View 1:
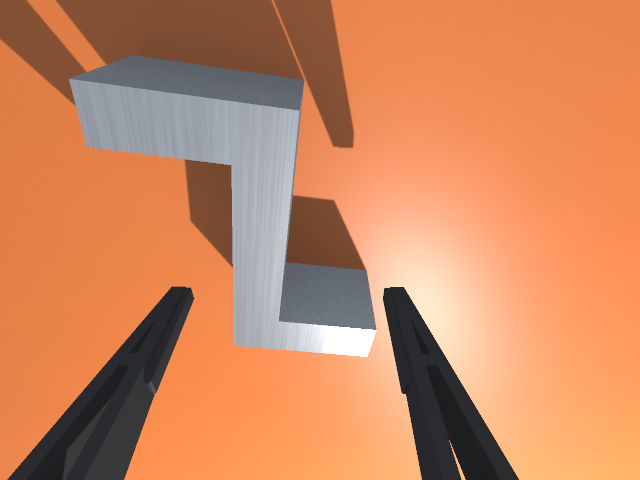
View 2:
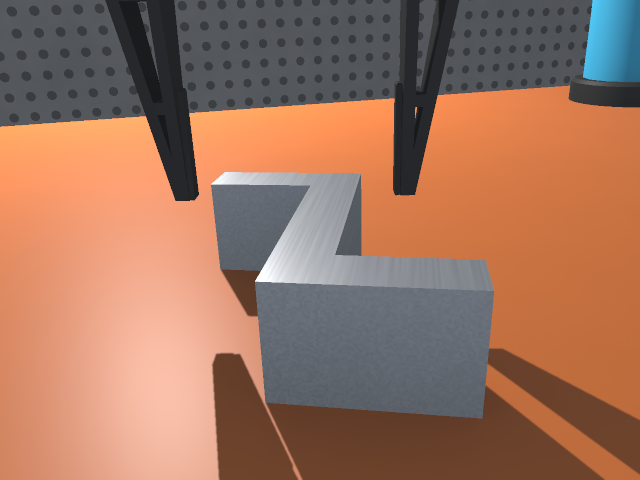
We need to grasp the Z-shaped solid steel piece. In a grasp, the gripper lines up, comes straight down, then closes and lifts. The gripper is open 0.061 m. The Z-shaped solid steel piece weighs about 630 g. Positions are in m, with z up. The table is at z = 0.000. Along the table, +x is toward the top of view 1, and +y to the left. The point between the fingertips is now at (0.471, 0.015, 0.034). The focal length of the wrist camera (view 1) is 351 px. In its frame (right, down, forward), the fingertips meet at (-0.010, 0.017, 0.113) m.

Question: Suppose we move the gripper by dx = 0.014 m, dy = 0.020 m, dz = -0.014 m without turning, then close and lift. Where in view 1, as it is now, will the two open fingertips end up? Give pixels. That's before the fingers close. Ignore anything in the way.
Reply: (136, 230) and (321, 231)

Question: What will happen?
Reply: It's held firmly, and lifts cleanly.

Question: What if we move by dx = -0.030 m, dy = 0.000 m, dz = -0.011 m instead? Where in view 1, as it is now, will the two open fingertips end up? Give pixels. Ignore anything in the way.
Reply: (217, 327) and (371, 327)

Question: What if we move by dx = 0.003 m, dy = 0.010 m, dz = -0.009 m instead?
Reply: (168, 267) and (349, 267)
